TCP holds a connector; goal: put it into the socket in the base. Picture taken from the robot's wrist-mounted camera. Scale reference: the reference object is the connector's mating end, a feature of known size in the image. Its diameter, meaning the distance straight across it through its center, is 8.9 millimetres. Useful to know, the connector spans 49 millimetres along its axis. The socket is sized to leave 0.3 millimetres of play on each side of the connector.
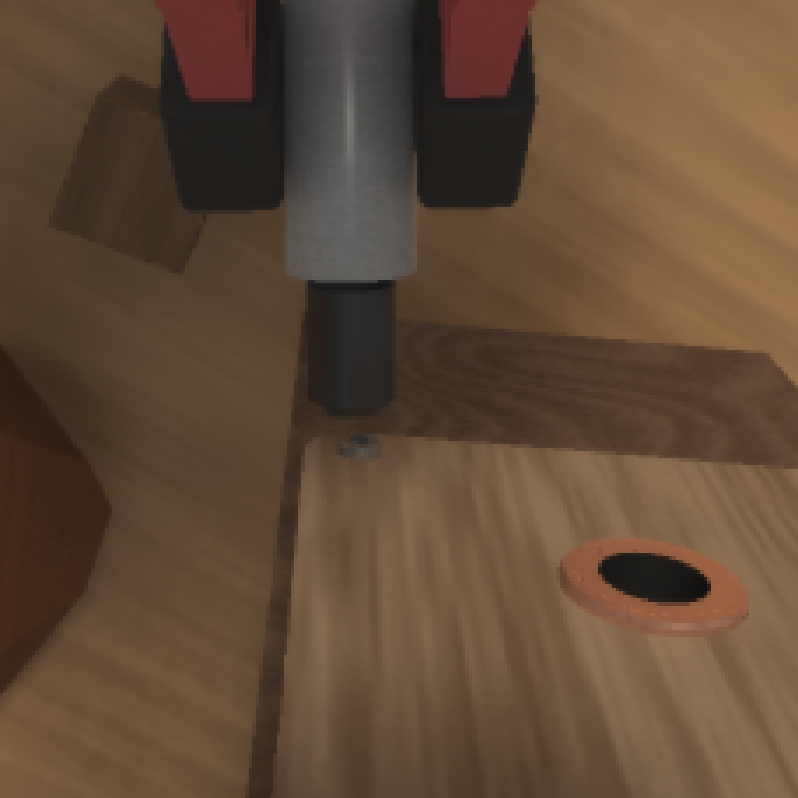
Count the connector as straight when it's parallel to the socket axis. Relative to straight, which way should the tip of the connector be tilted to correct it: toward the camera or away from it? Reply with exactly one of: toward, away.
away

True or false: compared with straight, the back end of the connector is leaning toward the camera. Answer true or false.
false

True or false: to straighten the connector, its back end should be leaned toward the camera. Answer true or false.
true

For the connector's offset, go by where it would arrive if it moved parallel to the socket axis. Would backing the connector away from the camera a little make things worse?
Yes

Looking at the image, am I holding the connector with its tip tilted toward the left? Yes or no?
No

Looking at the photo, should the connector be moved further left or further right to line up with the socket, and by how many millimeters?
Further right, 29.1 mm

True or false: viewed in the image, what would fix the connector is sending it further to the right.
True

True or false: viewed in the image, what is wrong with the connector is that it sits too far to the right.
False
